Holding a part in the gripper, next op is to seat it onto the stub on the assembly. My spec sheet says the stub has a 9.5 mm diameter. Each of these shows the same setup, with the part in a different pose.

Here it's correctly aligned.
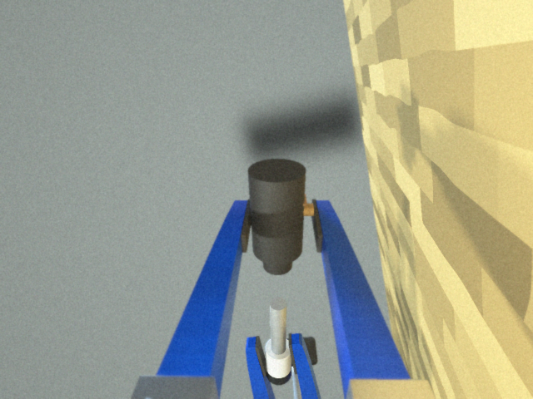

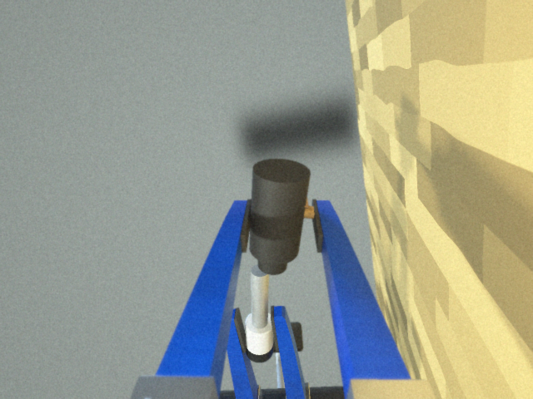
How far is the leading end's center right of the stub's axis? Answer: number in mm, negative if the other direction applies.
6.4

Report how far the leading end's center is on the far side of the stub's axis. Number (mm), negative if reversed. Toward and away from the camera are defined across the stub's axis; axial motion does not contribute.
1.2

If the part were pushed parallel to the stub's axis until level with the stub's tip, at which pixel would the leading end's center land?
(272, 269)

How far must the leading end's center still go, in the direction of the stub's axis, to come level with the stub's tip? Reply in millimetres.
2.7 mm

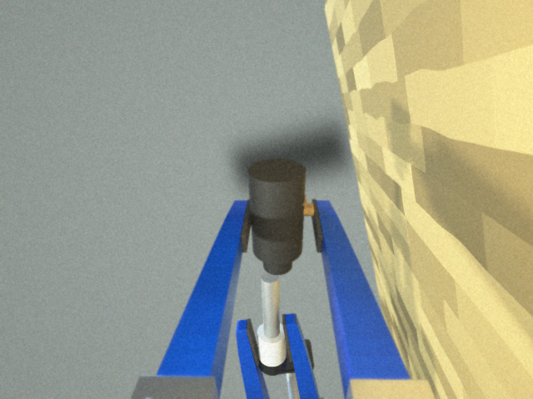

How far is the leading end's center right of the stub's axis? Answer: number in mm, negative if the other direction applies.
4.2

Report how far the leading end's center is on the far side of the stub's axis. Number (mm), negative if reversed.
-0.1

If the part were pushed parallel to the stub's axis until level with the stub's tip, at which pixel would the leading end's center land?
(277, 276)

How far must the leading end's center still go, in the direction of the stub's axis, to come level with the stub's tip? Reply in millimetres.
7.6 mm

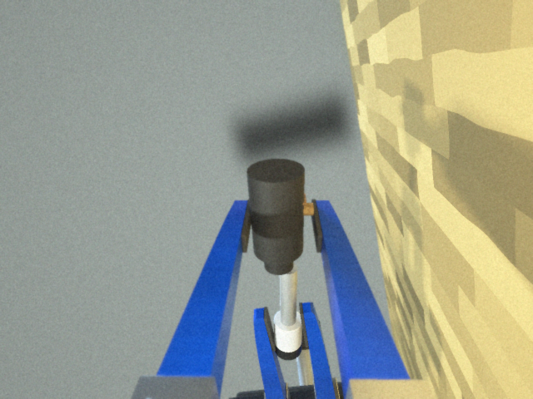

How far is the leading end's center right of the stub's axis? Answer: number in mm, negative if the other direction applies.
-5.0

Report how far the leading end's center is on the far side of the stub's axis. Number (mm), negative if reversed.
-0.5

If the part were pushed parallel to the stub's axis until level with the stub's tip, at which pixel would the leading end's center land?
(279, 268)

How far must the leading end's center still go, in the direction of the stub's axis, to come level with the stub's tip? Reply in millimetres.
2.2 mm
